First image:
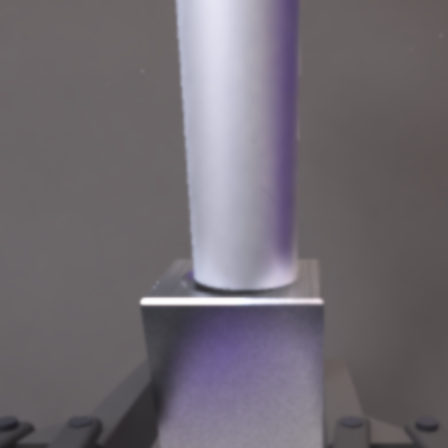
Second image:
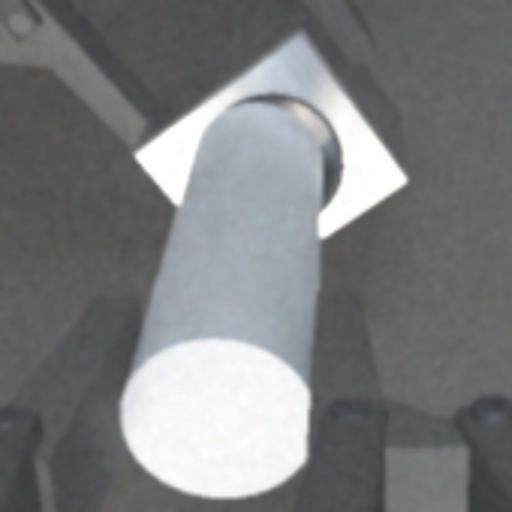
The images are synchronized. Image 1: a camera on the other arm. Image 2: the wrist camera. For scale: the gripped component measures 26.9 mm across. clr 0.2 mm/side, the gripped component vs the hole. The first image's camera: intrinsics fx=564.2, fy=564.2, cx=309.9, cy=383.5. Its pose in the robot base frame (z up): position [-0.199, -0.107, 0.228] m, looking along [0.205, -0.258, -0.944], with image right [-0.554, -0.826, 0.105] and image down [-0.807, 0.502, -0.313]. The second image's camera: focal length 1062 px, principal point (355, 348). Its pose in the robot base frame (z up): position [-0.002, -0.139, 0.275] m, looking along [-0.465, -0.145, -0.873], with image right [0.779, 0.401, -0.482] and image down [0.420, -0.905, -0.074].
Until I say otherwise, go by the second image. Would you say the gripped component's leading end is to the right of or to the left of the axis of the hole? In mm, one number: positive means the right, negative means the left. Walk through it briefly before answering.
Tip at (257, 165), hole at (273, 164)
Gap along the axis ≈ 1.0 mm
Pushed straight in, it lands at (258, 163)
Its miss has a component of 14.9 px to the left
Scale that way ≈ 4.83 px/mm
Offset = 14.9 / 4.83 = 3.1 mm
So: -3.1
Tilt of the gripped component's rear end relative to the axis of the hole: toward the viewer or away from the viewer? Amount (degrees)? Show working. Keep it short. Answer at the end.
If it were straight, the gripped component would be seen about 21° from end-on
It's seen about 24° from end-on
Its rear end leans 24 - 21 = 3° away from the viewer, so its tip points toward the viewer
So: Away, 3°
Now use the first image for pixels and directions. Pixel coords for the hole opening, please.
(238, 277)
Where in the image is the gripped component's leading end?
(246, 275)
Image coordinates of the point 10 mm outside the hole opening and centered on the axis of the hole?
(235, 239)
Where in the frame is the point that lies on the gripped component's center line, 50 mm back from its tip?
(240, 58)
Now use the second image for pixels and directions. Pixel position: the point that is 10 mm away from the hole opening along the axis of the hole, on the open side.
(270, 182)
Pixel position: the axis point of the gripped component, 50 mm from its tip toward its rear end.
(239, 285)
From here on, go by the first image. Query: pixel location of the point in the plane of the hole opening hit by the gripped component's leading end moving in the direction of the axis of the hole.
(246, 279)
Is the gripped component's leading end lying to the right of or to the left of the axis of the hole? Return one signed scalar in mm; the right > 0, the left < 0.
+2.2
